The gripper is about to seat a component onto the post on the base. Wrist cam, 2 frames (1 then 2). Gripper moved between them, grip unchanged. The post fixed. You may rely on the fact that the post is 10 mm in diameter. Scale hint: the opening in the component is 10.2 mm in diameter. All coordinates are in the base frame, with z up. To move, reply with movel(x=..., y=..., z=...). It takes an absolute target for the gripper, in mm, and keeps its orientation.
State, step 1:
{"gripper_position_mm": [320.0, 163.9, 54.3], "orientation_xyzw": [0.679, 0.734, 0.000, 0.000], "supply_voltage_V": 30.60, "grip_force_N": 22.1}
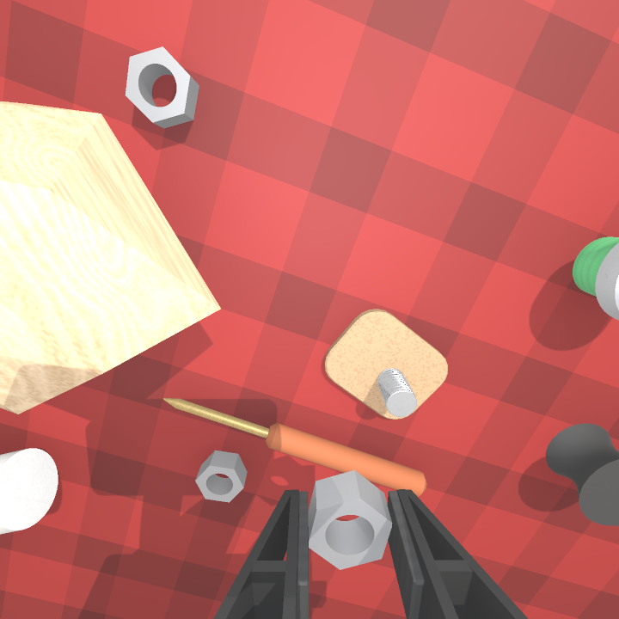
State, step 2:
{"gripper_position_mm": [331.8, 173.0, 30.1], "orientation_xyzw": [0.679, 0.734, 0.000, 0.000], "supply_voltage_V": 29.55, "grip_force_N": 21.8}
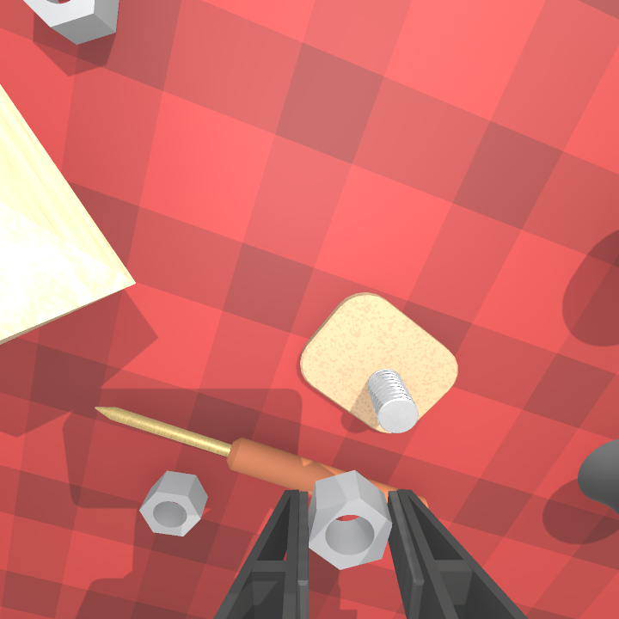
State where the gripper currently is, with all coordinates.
[331.8, 173.0, 30.1]
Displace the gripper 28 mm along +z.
movel(x=331.8, y=173.0, z=58.1)
